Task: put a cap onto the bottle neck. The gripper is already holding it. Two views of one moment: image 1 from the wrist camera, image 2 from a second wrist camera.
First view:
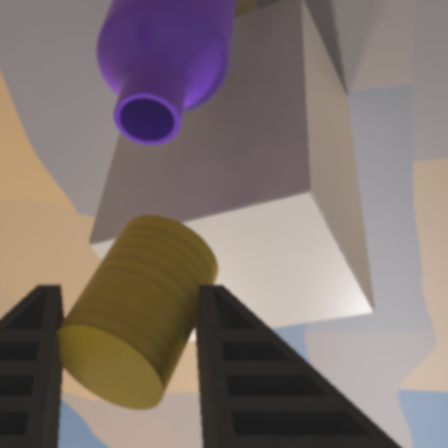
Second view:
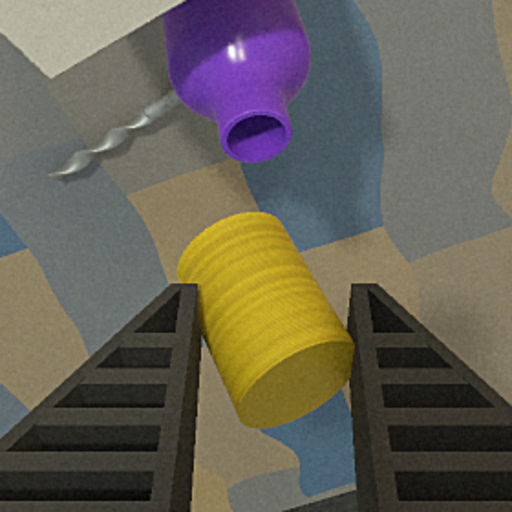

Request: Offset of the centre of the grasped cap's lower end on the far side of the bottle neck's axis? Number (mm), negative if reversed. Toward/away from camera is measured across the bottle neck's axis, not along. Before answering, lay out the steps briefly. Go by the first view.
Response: The first view: leading end at [169, 253], bottle neck at [146, 120]
The second view: leading end at [231, 253], bottle neck at [256, 137]
Let g be the gap along the axis, d the offset away from the first view's camera, and s the offset to the right in the first view
s ≈ 9.7 mm
In the first view it looks 23.2 mm out along the axis: 0.65 g + 0.76 d - 0.04 s = 23.2
In the second view it looks 17.9 mm out along the axis: 0.7 g - 0.69 d - 0.19 s = 17.9
Solving: g = 31.9 mm, d = 3.8 mm
Answer: 3.8

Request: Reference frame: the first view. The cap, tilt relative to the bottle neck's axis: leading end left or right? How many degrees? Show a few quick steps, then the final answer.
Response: Leading end at [169, 253]
20 mm back along its center line: [122, 339]
If it were straight, that would be at [153, 349]
The difference has a component of 32.6 px left
At about 6.12 px/mm, that's 32.6 / 6.12 = 5.3 mm
Its rear end leans asin(5.3 / 20) = 15° that way, so its leading end points right
Answer: right, 15 deg

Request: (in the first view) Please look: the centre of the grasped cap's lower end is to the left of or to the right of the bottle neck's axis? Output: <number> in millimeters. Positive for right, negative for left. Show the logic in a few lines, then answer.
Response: Leading end at [169, 253], bottle neck at [146, 120]
Gap along the axis ≈ 31.9 mm
Pushed straight on, it lands at [187, 141]
Its miss has a component of 44.0 px right
Scale that way ≈ 4.52 px/mm
Offset = 44.0 / 4.52 = 9.7 mm
Answer: 9.7
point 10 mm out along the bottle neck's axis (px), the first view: [139, 150]
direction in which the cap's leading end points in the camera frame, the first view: [0.43, -0.54, 0.72]
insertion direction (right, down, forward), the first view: [0.17, -0.60, 0.78]
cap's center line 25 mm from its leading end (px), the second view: [298, 381]
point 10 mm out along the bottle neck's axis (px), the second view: [264, 172]
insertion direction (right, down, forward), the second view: [-0.17, -0.62, 0.77]
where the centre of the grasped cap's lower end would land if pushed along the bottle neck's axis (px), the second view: [211, 125]

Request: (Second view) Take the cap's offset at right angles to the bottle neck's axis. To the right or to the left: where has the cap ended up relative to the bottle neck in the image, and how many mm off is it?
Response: To the left, 8.7 mm

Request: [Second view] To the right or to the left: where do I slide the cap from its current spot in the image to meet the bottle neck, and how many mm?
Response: To the right, 8.7 mm
